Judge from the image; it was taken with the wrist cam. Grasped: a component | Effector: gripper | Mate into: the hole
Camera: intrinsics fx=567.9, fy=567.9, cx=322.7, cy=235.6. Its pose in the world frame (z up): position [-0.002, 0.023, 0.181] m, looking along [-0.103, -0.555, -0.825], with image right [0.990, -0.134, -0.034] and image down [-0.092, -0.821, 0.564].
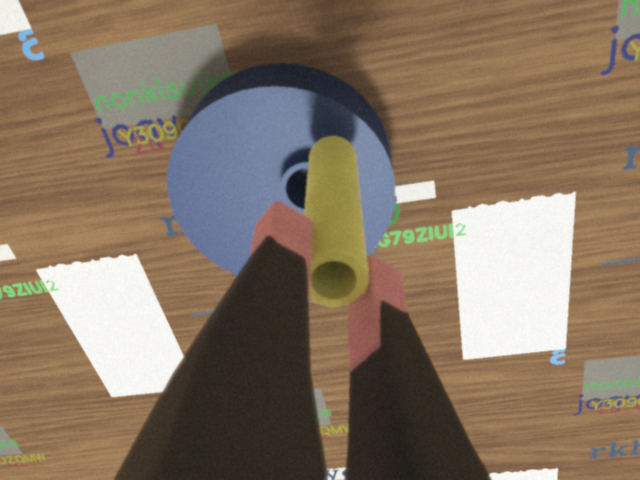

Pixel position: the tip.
(332, 158)

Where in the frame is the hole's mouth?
(310, 189)

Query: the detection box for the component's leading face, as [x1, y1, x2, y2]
[309, 136, 356, 180]

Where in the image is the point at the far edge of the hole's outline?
(308, 210)

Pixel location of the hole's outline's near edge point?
(311, 167)

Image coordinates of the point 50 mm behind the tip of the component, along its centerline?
(333, 248)

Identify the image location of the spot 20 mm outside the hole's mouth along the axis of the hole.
(306, 224)

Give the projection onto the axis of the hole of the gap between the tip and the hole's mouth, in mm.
4.3 mm

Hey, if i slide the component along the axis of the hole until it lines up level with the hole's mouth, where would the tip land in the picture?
(333, 152)

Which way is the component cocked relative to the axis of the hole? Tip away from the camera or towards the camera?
away

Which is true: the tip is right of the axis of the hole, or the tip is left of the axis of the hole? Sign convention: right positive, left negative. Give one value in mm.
6.1

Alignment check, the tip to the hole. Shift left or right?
left

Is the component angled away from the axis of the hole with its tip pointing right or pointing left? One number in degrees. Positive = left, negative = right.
1

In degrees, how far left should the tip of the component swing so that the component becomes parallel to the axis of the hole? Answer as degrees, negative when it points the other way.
-1

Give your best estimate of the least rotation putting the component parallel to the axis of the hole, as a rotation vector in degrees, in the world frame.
[4, -2, 0]

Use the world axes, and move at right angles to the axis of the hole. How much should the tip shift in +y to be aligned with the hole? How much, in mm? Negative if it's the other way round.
-11.9

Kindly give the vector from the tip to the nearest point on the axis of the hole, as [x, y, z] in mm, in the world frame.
[-8.7, -11.9, 0.0]

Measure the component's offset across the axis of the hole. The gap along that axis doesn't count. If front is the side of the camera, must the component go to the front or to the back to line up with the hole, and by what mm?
To the back, 13.4 mm.

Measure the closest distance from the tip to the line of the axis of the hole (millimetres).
14.7 mm
